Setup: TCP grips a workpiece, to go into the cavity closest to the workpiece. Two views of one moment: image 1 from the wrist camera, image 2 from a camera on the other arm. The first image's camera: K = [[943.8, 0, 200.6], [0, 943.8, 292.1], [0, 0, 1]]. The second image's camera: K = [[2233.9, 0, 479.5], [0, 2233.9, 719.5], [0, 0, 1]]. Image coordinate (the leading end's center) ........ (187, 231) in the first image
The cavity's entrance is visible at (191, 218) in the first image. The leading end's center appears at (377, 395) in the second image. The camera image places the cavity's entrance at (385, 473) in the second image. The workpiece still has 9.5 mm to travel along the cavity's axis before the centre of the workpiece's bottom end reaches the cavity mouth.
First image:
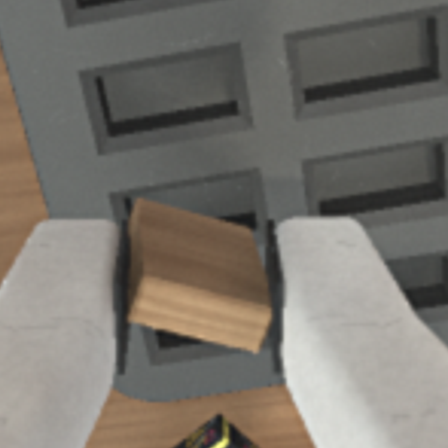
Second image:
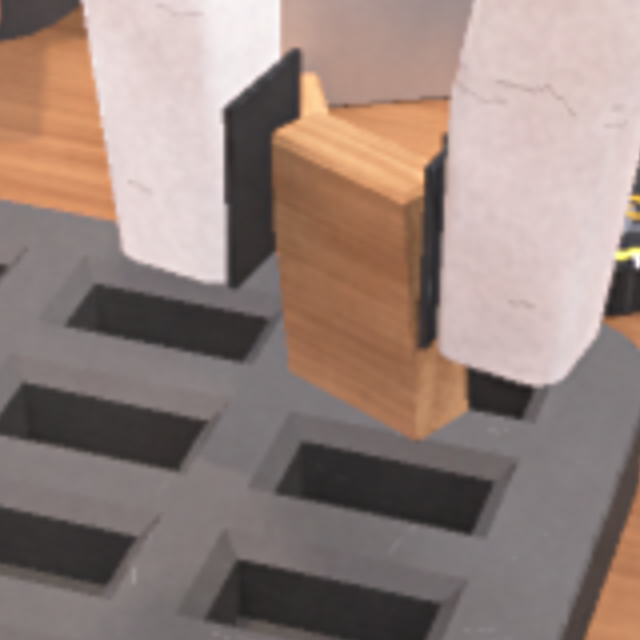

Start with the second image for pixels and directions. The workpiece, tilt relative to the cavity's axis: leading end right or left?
right

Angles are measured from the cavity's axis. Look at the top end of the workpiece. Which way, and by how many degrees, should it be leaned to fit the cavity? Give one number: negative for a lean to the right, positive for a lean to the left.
-4.9°

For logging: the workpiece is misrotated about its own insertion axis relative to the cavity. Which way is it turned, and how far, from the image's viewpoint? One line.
clockwise 28.9 degrees

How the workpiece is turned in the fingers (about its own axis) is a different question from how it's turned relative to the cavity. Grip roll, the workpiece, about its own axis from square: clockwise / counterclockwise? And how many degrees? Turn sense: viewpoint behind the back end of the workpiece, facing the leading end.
clockwise, 19.0°

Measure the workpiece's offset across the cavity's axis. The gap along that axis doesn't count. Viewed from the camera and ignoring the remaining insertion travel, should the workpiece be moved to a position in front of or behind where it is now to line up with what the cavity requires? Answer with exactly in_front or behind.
behind
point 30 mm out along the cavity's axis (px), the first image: (190, 343)
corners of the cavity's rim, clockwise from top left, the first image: (122, 202), (249, 180), (259, 235), (135, 255)
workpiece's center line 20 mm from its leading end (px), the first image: (202, 313)
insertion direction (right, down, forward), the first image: [-0.01, -0.49, 0.87]
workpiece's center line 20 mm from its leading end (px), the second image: (360, 159)
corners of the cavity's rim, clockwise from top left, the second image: (302, 425), (496, 465), (471, 523), (271, 480)
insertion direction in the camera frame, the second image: [-0.06, 0.72, 0.69]
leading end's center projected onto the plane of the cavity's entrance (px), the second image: (374, 493)
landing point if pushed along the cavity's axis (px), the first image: (187, 199)
